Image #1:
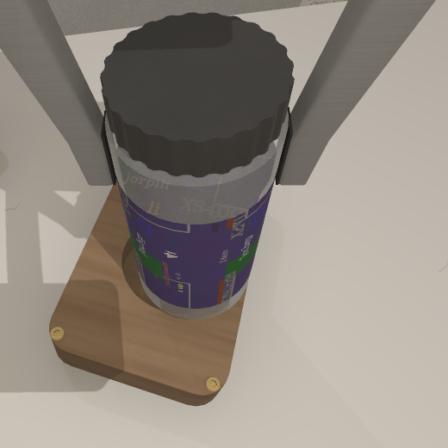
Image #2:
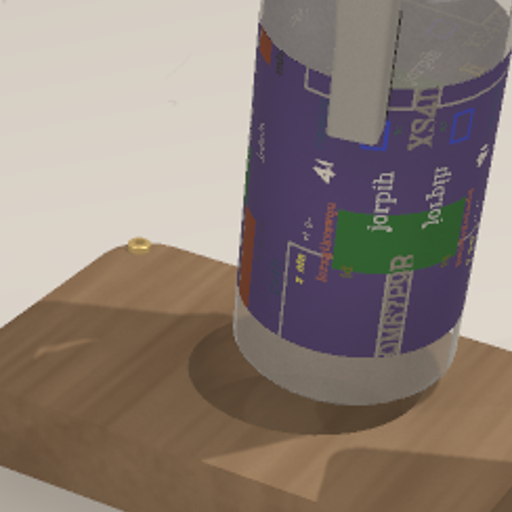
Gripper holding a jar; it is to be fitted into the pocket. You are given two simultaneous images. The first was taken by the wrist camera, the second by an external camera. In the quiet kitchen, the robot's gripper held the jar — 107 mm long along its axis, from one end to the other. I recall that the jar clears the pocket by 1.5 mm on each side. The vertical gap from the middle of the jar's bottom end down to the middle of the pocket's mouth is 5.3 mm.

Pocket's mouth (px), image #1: (177, 261)
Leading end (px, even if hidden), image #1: (193, 269)
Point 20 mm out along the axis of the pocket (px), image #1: (182, 238)
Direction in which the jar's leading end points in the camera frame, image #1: [0.08, 0.52, 0.85]
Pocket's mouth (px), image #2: (306, 371)
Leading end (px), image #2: (343, 339)
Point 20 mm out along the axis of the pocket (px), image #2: (313, 288)
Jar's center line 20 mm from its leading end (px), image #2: (354, 263)
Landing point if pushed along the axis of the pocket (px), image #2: (341, 360)
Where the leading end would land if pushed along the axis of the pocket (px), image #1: (192, 274)

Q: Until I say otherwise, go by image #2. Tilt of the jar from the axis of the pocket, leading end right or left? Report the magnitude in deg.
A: 1.5 degrees left

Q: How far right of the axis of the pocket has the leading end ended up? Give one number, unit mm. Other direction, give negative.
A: 7

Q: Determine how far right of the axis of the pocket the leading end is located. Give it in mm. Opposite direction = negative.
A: 7

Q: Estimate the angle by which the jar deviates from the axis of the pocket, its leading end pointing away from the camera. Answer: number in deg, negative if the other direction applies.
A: 8.1

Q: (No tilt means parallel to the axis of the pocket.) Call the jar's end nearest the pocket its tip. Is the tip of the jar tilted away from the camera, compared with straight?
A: Yes

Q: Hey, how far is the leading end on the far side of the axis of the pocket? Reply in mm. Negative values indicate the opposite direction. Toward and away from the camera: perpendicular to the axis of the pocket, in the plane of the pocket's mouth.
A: 6

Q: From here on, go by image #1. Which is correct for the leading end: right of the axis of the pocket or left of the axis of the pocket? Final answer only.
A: Right
